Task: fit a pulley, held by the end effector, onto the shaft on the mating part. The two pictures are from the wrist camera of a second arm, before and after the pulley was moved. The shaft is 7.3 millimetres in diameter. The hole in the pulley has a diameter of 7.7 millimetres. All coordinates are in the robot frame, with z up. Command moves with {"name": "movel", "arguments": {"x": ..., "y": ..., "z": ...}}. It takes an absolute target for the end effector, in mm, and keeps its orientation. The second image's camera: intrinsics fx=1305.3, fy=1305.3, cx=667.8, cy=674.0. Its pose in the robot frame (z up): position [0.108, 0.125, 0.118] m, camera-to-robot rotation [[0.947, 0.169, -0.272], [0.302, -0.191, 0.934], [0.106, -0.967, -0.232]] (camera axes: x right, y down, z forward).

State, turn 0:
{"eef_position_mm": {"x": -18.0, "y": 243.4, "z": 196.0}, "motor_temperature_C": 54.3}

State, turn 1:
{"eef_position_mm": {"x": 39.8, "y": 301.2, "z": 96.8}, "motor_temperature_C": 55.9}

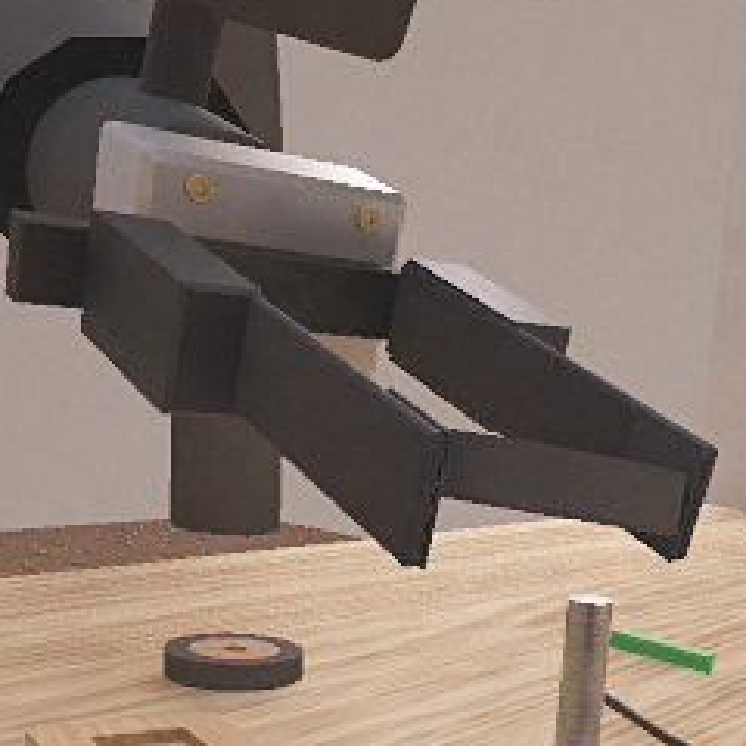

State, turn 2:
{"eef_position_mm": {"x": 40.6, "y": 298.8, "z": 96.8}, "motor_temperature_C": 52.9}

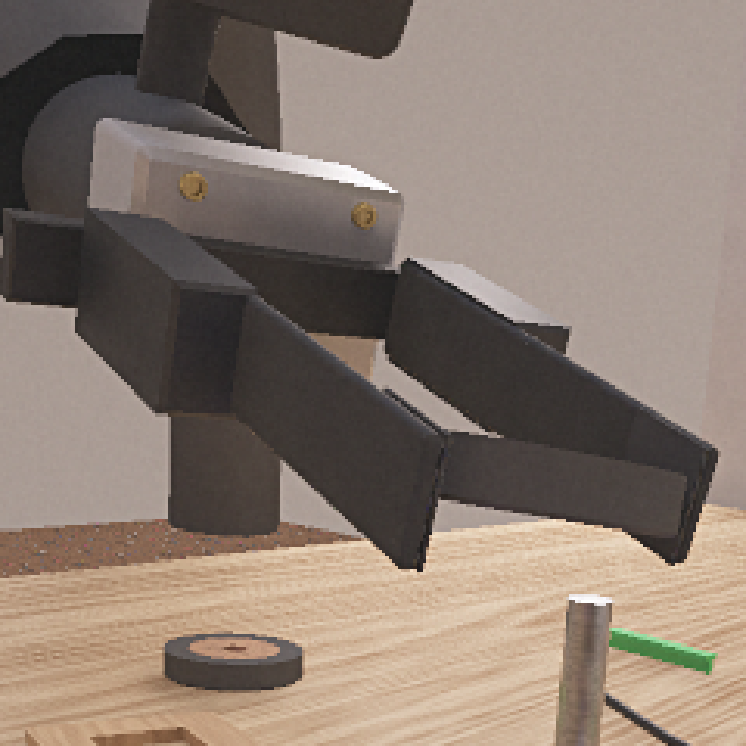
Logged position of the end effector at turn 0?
{"x": -18.0, "y": 243.4, "z": 196.0}
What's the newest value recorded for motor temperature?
52.9 C
